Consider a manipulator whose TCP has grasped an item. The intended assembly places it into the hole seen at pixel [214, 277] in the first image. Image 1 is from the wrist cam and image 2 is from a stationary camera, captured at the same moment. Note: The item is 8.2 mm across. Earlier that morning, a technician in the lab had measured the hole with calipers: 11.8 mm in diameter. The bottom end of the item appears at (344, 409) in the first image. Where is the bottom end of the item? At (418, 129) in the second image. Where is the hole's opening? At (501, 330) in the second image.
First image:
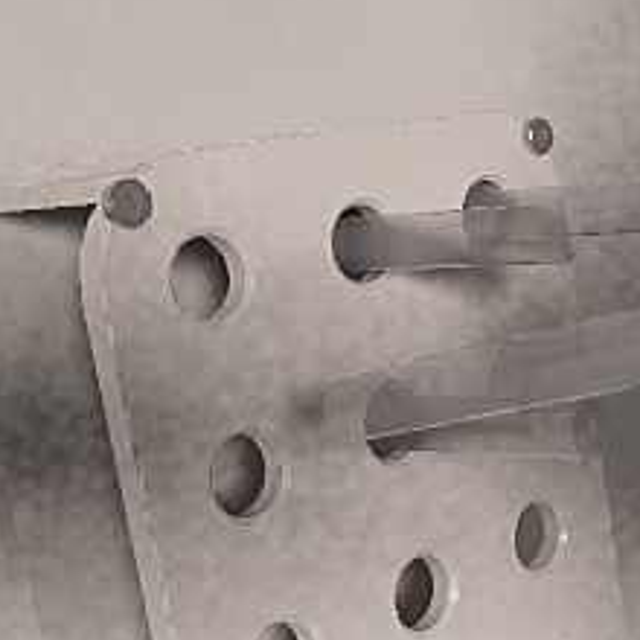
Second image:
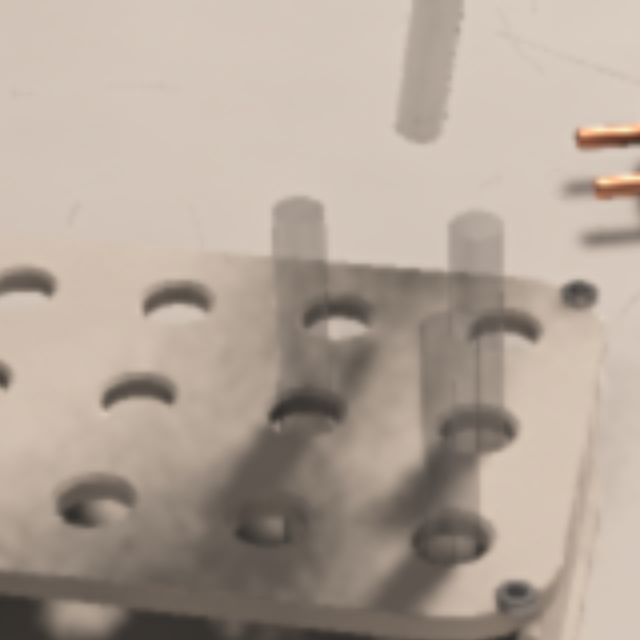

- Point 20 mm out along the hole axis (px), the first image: (316, 273)
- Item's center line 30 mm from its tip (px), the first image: (547, 366)
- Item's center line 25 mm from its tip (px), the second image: (437, 6)
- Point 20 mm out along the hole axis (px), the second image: (501, 227)
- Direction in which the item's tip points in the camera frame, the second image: [-0.07, 0.78, 0.62]
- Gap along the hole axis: 31.7 mm
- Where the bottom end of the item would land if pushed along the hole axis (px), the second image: (419, 291)
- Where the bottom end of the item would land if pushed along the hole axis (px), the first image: (176, 404)
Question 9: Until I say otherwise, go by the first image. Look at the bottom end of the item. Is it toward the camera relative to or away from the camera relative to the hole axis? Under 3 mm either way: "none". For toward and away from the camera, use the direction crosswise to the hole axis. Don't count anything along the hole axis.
Toward
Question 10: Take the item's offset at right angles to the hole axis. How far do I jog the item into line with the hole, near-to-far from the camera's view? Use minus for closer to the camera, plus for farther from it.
+6.0 mm
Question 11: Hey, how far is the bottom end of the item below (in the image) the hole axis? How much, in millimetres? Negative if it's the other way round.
16.7
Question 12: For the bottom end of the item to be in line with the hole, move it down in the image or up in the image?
Up
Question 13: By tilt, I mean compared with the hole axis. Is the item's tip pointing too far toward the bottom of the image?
Yes
